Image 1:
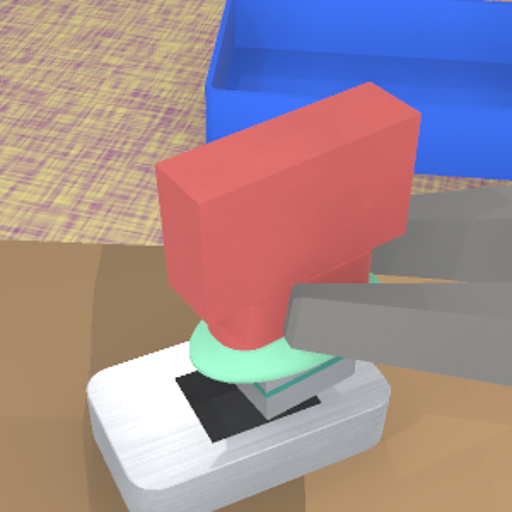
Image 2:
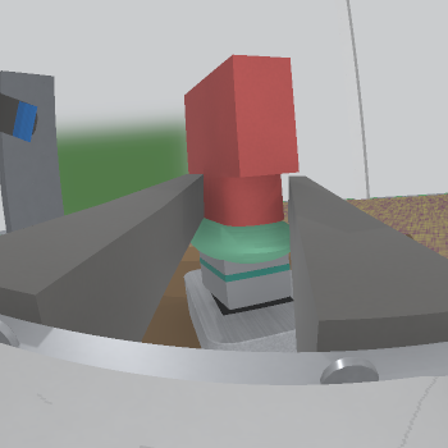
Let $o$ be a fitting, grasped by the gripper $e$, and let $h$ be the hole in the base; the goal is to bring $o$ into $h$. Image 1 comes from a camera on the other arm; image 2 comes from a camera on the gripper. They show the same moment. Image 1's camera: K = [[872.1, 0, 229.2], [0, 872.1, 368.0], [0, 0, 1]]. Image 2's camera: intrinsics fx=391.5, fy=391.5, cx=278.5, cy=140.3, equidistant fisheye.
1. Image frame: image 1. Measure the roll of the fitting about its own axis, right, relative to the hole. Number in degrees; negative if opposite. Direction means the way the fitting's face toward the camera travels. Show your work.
Across its bottom, its midline runs from (246, 396) to (327, 354)
Matched to the hole, that would run from (242, 392) to (331, 358)
So it's rolled about 7° right
=> 7
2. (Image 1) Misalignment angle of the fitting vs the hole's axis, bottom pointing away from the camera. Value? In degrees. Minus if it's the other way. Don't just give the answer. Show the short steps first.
Bottom at (287, 374)
50 mm back along its center line: (290, 229)
If it were straight, that would be at (300, 230)
The difference has a component of 0.9 px farther from the camera
At about 2.62 px/mm, that's 0.9 / 2.62 = 0.3 mm
Its upper end leans asin(0.3 / 50) = 0° that way
=> 0
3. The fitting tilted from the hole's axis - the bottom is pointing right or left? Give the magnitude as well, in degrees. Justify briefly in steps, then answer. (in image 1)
Bottom at (287, 374)
50 mm back along its center line: (290, 229)
If it were straight, that would be at (300, 230)
The difference has a component of 10.5 px left
At about 4.24 px/mm, that's 10.5 / 4.24 = 2.5 mm
Its upper end leans asin(2.5 / 50) = 3° that way, so its bottom points right
=> 3° right
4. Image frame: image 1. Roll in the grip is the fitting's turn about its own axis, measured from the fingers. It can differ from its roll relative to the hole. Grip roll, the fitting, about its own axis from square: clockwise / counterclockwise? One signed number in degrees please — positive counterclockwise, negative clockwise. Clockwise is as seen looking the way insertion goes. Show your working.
Across its bottom, its midline runs from (246, 396) to (327, 354)
Square in the fingers, that would run from (238, 380) to (337, 369)
So it's rolled about 26° counterclockwise
=> 26
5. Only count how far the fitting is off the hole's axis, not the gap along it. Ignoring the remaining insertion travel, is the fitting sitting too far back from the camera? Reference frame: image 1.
Yes.
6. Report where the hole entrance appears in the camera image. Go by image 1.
(247, 390)
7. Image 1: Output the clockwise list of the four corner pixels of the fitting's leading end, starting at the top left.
(225, 373), (306, 333), (350, 376), (267, 420)
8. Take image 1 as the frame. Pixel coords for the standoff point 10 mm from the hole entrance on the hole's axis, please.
(248, 365)
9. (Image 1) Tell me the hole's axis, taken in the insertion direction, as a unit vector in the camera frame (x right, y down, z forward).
[-0.01, 0.68, 0.73]
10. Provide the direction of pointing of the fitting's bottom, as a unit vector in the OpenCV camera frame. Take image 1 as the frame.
[0.04, 0.69, 0.72]
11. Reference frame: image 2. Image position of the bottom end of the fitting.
(244, 292)
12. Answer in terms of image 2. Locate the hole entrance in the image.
(247, 293)
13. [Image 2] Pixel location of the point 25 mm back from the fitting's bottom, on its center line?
(237, 223)
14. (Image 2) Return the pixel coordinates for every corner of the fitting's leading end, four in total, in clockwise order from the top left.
(204, 286), (255, 277), (289, 296), (229, 309)
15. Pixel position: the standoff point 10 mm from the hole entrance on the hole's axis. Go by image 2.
(244, 268)
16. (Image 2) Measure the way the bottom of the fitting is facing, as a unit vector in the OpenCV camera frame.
[0.07, 1.00, -0.06]
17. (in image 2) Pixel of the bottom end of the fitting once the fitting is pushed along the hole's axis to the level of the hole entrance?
(245, 304)
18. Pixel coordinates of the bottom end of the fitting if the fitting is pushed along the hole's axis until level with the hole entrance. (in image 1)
(286, 386)
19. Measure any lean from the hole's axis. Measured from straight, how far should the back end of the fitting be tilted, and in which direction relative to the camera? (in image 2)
3°, toward the camera
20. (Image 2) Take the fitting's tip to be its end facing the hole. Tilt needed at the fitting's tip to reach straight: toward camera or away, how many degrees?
Away, 3°
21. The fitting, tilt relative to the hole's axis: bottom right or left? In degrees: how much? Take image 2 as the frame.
1° left
